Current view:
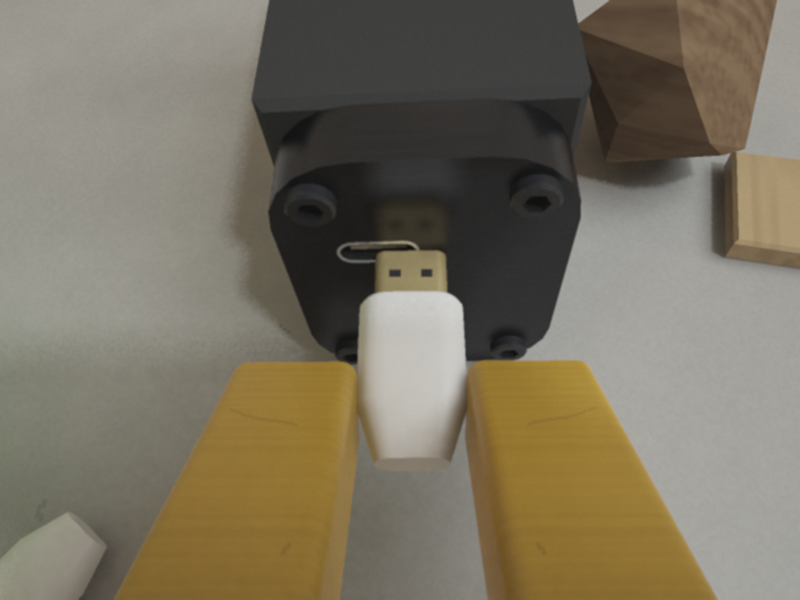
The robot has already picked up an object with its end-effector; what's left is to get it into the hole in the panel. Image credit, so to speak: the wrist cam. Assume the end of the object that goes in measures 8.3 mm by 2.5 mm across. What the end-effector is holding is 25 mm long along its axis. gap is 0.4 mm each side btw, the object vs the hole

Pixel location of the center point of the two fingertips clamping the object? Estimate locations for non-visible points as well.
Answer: (411, 406)
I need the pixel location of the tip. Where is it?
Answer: (410, 255)
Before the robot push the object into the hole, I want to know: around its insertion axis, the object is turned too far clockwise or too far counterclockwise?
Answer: Too far clockwise
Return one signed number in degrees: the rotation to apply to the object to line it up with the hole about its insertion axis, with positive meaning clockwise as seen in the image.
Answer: -3
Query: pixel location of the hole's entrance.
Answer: (378, 252)
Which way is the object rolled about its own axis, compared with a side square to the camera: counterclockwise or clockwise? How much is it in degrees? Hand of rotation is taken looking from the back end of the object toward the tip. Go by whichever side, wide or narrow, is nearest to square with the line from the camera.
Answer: 0°
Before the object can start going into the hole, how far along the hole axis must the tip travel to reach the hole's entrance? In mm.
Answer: 0.2 mm
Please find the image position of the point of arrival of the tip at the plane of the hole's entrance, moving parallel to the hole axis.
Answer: (410, 254)
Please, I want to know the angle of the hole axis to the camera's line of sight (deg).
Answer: 55°
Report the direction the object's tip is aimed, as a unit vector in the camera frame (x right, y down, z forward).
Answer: [0.00, -0.86, 0.52]
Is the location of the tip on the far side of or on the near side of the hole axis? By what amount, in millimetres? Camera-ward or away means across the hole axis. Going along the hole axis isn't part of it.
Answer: Far side, 0.5 mm
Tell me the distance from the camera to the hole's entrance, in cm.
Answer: 7.6 cm
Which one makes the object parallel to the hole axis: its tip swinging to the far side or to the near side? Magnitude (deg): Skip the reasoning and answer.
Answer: 0°
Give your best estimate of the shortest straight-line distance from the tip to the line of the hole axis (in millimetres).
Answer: 3.9 mm
